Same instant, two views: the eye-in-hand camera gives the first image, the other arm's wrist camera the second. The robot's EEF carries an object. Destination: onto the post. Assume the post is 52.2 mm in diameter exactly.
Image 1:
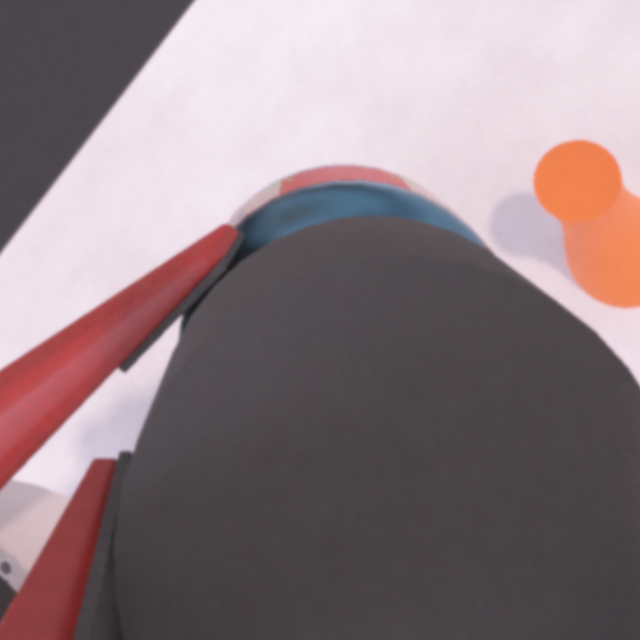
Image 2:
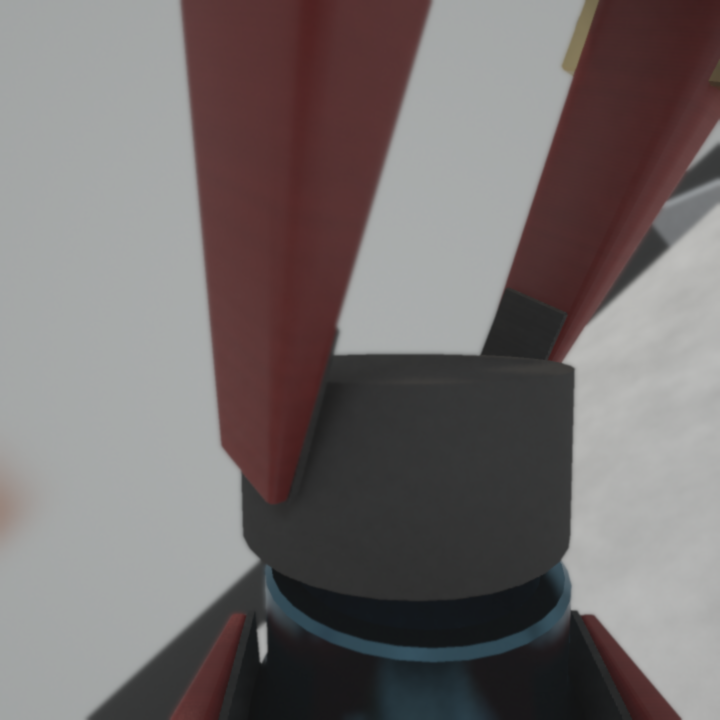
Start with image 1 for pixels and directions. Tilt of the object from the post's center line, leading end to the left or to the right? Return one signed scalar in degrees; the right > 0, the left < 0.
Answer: -2
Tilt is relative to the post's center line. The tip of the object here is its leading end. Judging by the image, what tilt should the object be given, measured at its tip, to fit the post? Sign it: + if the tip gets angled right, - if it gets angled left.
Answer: 2°
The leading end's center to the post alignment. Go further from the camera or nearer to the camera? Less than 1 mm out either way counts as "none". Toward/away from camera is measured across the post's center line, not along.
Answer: further
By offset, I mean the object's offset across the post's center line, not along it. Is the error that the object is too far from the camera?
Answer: No
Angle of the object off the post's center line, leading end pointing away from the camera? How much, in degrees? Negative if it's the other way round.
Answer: 1
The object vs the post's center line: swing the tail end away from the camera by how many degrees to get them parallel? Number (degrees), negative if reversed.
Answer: 1
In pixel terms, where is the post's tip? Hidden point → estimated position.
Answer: x=368, y=438
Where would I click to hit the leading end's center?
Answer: x=373, y=435
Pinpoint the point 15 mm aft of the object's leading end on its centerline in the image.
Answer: x=388, y=489
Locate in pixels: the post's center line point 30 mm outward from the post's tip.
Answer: x=394, y=568
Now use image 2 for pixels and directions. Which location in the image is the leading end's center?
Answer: x=401, y=514
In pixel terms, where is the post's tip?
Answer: x=413, y=551
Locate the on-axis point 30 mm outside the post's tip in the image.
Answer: x=414, y=385
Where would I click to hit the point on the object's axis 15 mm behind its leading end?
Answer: x=401, y=433
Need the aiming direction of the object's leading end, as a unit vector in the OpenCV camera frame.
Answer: [0.01, 1.00, 0.08]
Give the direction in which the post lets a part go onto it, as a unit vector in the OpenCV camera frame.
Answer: [0.00, 0.99, 0.11]
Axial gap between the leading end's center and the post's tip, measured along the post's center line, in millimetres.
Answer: 5.9 mm
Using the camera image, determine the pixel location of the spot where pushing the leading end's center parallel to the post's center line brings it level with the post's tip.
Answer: x=401, y=545
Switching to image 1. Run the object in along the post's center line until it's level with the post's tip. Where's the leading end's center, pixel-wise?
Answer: x=369, y=416
